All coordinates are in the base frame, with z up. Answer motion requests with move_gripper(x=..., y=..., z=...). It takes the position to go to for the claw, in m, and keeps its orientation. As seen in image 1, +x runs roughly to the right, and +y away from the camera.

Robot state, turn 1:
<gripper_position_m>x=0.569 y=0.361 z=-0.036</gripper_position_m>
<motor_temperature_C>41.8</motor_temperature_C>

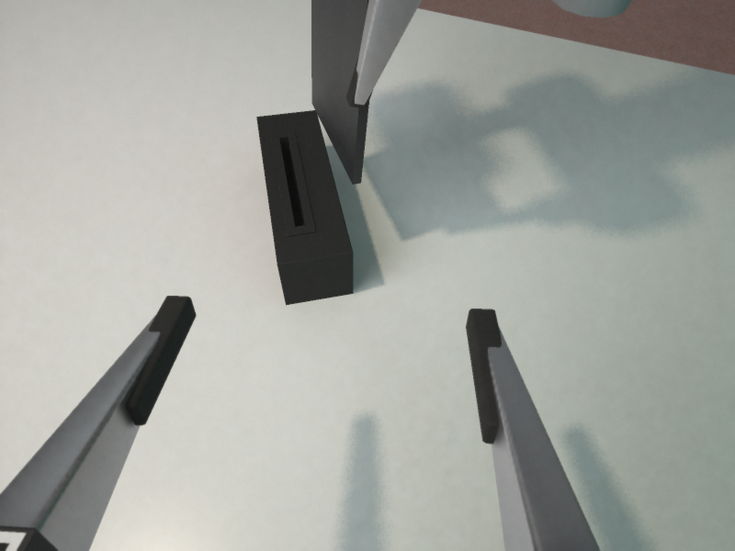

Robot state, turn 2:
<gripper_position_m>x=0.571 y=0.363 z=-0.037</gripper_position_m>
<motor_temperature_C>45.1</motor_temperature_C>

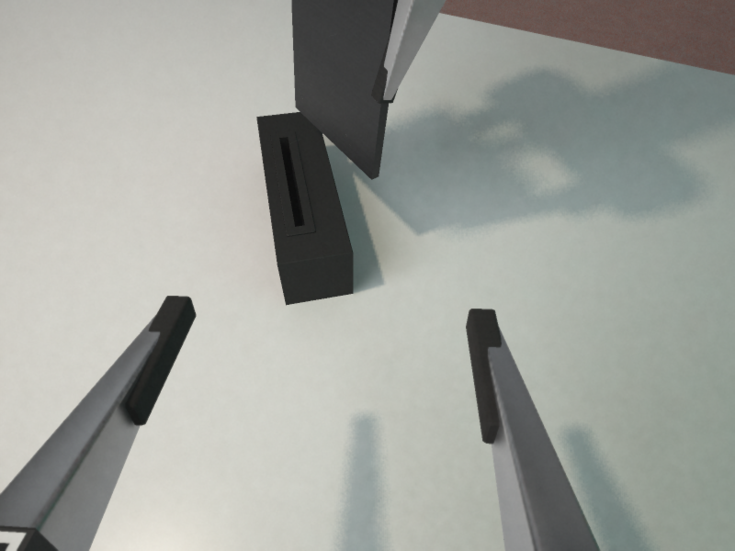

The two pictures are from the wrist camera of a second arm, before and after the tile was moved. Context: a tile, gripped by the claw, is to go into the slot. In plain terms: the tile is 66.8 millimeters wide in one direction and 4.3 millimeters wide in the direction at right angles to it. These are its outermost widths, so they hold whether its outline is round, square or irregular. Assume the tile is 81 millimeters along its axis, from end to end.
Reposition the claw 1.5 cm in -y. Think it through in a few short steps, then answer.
Now at x=0.571 y=0.363 z=-0.037
Move by x=0.000 y=-0.015 z=0.000
x: 0.571 + 0.000 = 0.571
y: 0.363 - 0.015 = 0.348
z: -0.037 + 0.000 = -0.037
Final answer: move_gripper(x=0.571, y=0.348, z=-0.037)
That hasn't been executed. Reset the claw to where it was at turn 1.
move_gripper(x=0.569, y=0.361, z=-0.036)
